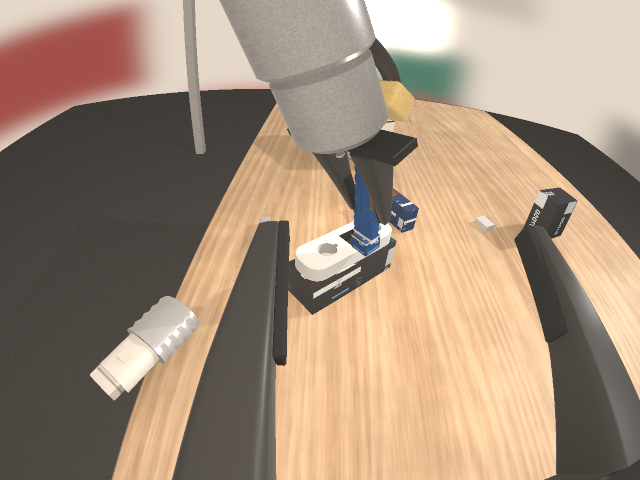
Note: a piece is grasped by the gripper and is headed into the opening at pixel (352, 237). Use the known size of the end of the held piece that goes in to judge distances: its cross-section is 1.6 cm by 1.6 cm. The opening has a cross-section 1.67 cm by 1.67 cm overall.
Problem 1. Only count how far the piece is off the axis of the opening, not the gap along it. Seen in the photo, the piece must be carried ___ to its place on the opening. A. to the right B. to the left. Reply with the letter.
B
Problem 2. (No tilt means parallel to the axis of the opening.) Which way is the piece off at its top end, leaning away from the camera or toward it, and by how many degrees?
Toward the camera, 5°
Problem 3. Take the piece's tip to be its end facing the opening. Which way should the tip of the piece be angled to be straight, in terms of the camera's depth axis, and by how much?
Toward the camera, 5°
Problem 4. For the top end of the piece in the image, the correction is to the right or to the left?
right
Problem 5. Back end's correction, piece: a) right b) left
a
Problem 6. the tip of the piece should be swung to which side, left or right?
left
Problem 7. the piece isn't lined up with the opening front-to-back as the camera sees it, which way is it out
forward, toward the camera
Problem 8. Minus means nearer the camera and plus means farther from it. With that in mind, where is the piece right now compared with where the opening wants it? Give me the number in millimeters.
-19 mm
